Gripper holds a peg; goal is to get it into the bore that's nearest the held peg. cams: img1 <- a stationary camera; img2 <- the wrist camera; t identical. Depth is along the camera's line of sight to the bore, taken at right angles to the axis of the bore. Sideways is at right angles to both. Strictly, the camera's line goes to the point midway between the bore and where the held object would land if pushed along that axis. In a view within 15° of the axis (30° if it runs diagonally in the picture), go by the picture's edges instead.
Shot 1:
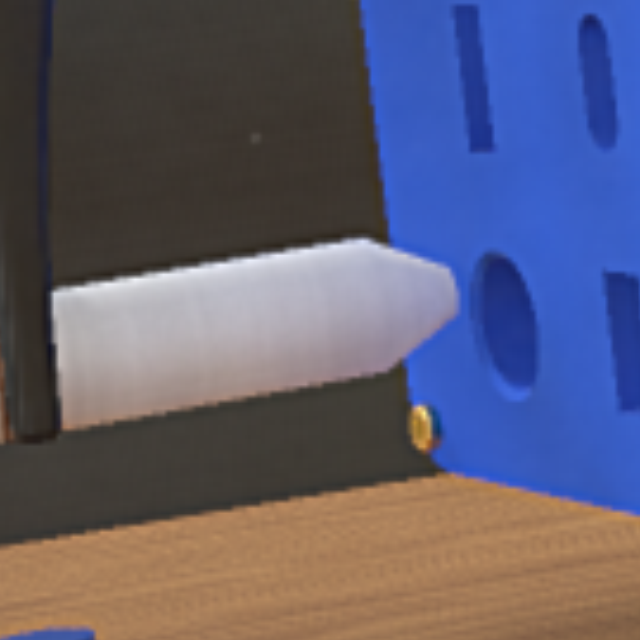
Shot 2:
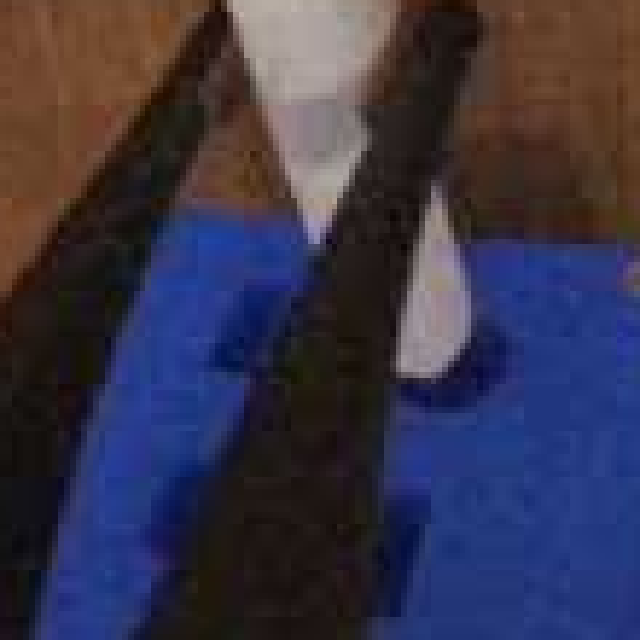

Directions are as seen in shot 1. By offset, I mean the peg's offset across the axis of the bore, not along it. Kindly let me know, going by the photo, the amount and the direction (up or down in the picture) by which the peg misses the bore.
Up, 5.0 mm
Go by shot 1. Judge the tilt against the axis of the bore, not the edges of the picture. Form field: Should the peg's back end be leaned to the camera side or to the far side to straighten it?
The back end should be leaned 7° to the camera side.
